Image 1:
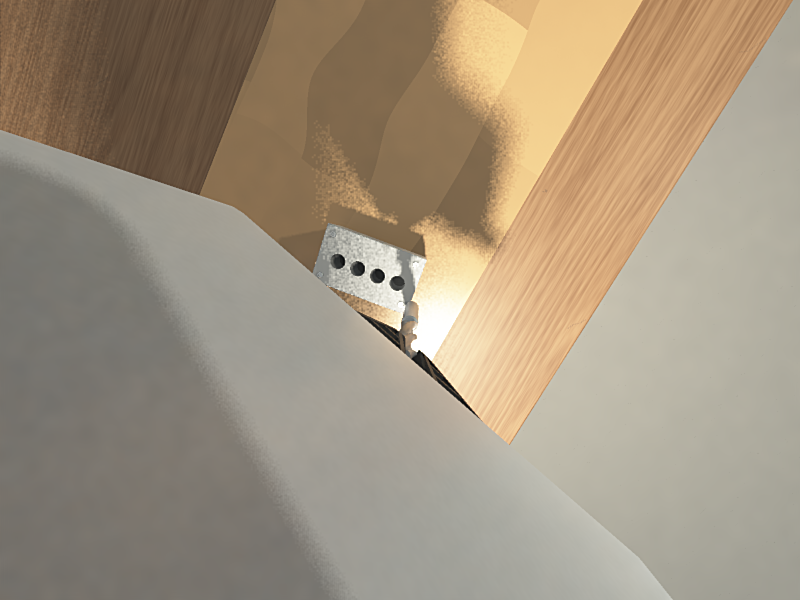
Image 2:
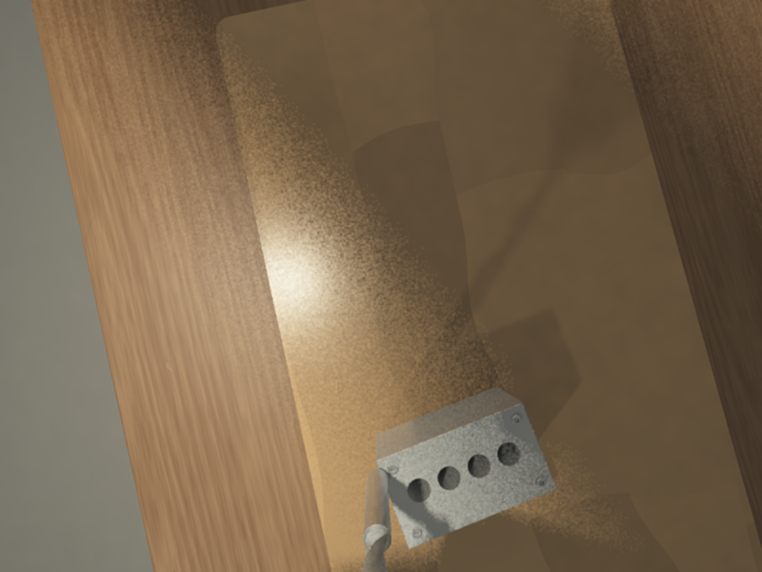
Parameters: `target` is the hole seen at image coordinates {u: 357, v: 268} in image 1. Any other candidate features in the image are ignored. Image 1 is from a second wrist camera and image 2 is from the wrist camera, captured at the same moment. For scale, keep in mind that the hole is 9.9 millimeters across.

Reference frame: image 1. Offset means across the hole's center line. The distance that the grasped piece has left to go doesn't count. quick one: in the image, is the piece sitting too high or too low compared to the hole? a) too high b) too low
b
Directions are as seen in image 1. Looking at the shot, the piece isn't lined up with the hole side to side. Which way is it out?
Right
